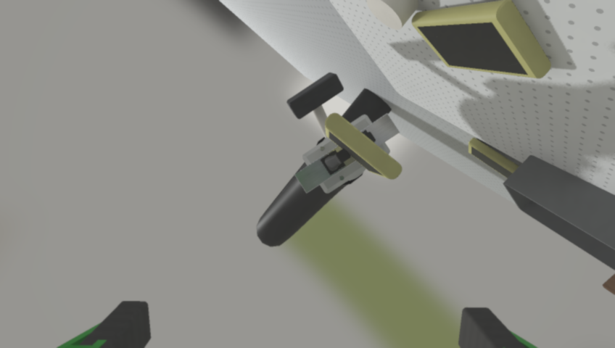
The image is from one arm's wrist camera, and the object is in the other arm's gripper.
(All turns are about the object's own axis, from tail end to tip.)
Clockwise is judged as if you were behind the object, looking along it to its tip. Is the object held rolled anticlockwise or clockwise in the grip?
Clockwise
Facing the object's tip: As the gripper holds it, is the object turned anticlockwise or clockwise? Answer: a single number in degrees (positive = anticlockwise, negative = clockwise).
17
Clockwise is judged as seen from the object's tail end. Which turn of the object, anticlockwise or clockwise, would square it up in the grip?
Anticlockwise
